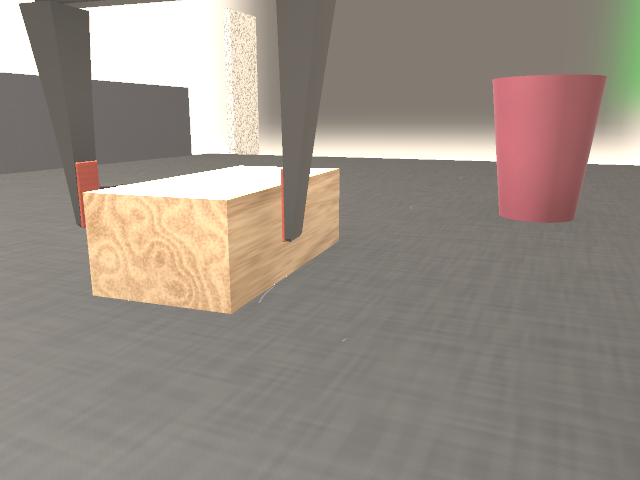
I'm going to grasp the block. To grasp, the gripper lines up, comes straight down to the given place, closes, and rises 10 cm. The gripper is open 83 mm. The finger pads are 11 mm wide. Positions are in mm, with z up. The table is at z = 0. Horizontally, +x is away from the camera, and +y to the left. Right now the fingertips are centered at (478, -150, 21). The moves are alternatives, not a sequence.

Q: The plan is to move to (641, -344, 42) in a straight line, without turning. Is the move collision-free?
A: No

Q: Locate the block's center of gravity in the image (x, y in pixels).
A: (236, 221)

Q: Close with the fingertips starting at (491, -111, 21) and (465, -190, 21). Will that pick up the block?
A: Yes

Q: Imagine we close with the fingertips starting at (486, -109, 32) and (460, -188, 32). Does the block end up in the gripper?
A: Yes.

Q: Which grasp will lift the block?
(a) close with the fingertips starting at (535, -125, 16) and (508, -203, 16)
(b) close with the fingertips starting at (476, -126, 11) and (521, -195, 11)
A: (a)

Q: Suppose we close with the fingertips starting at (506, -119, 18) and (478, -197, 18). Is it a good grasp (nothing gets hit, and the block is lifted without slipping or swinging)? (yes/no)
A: yes

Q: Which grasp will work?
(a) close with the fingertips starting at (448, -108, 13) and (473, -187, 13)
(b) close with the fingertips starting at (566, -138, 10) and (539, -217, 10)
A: (b)
